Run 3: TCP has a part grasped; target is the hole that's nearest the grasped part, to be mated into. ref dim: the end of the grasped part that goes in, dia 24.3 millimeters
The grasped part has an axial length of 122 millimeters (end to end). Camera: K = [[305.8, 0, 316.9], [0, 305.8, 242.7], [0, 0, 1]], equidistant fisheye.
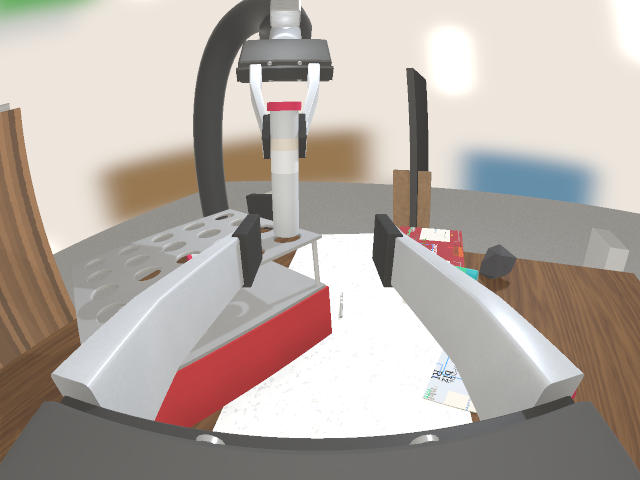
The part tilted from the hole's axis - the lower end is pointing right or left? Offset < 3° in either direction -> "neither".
Left
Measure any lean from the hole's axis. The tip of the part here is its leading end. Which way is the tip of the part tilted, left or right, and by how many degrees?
Left, 4.8 degrees
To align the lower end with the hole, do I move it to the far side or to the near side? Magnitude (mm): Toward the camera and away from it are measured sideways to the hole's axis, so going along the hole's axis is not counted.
Unclear from this view: somewhere between 9.0 mm to the near side and 3.0 mm to the far side. A closer look or another angle would help.
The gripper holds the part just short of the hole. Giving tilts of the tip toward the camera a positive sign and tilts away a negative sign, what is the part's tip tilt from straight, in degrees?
-3.5°
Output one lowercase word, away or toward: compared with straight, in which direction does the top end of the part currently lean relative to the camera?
toward
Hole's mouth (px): (286, 237)
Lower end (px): (286, 233)
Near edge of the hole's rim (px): (287, 242)
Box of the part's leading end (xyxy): [275, 228, 297, 238]
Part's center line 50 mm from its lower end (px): (285, 182)
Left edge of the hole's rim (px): (273, 238)
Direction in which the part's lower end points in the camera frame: [-0.01, 0.90, 0.43]
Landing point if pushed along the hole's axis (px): (286, 236)
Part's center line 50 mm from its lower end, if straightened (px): (280, 182)
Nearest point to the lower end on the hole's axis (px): (286, 233)
